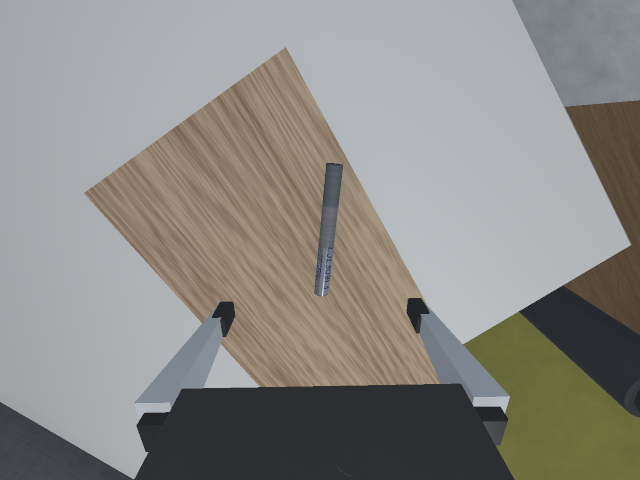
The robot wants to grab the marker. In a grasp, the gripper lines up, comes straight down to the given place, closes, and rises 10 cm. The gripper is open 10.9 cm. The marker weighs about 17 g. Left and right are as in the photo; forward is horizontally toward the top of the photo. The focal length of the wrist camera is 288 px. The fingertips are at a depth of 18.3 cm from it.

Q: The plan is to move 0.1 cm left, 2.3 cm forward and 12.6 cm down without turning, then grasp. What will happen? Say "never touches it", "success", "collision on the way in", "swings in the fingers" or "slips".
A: success

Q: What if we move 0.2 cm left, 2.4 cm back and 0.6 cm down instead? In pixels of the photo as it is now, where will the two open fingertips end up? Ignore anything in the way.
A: (237, 333) and (397, 330)

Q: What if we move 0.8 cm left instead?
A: (222, 308) and (394, 305)

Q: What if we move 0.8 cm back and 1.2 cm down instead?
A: (240, 308) and (400, 305)

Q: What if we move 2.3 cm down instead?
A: (243, 290) and (397, 287)
